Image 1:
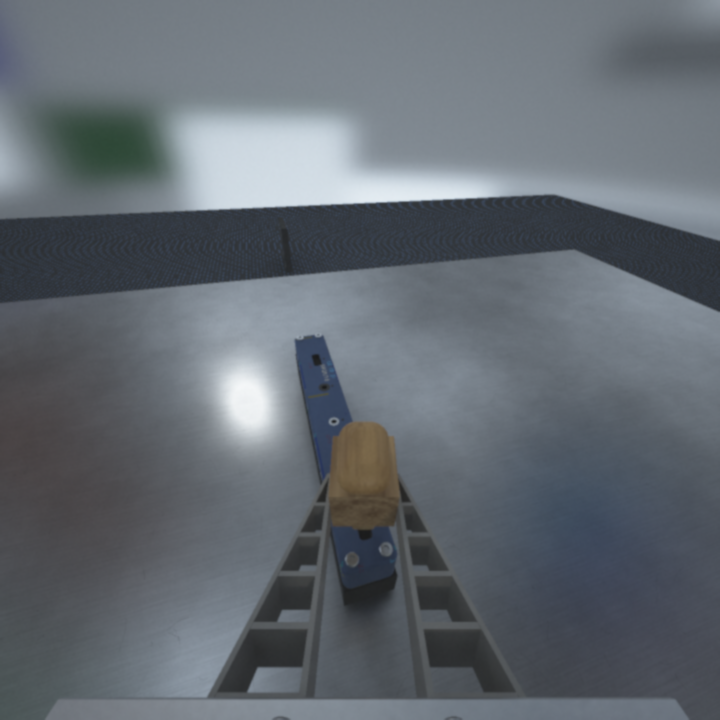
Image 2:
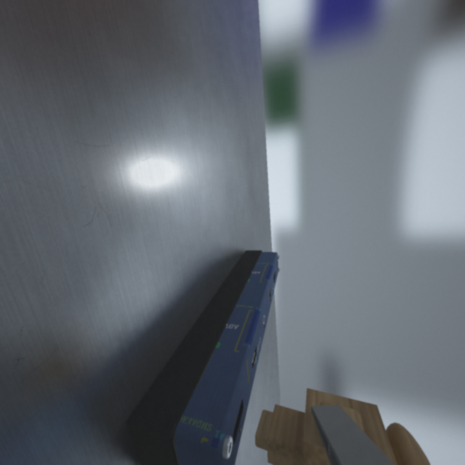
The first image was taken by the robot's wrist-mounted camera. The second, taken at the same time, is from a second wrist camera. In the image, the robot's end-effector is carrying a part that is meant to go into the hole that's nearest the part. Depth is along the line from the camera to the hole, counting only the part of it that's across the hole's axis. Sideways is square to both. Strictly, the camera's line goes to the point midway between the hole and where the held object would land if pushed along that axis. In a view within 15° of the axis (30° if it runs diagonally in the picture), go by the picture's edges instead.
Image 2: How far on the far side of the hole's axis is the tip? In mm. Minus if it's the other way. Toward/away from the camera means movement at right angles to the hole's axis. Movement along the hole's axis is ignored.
0.0
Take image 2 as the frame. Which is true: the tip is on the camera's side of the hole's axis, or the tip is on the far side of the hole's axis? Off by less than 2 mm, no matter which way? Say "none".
none
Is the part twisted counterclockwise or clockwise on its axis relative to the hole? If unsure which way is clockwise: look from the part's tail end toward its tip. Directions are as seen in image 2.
Clockwise
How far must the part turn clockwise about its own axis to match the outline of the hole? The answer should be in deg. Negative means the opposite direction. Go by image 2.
-16
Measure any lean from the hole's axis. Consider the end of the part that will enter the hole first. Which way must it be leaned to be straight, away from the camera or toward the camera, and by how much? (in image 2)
Toward the camera, 3°
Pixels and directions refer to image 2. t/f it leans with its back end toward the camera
true
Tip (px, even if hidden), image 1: [363, 514]
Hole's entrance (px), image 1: [362, 523]
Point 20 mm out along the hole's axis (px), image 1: [363, 504]
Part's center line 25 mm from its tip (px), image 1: [363, 491]
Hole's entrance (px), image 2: [238, 420]
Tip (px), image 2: [259, 426]
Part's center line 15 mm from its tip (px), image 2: [293, 438]
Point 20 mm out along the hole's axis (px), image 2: [282, 432]
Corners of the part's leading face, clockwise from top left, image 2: [263, 408], [263, 418], [255, 446], [254, 435]
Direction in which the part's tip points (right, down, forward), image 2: [-0.92, 0.03, 0.38]
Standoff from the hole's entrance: 9.9 mm
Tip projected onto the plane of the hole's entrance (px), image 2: [238, 420]
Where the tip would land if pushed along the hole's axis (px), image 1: [362, 523]
